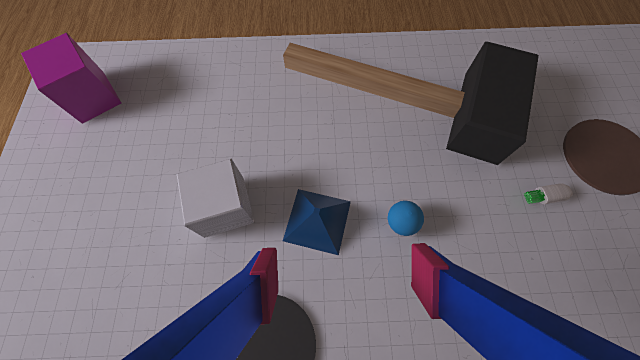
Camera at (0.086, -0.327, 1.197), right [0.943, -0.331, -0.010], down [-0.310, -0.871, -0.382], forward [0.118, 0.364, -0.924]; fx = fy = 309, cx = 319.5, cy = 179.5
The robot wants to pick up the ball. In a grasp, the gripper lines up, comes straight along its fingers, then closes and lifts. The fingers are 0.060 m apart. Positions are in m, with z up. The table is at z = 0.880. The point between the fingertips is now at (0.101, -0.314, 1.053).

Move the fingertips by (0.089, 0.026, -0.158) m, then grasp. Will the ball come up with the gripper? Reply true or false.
true

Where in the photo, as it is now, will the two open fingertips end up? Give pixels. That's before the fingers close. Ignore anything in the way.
(378, 231) and (439, 229)

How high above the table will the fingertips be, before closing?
0.015 m

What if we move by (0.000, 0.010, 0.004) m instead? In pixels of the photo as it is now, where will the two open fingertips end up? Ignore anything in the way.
(270, 247) and (403, 243)

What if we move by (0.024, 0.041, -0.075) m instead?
(308, 215) and (390, 212)

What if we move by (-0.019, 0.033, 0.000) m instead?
(220, 216) and (344, 212)
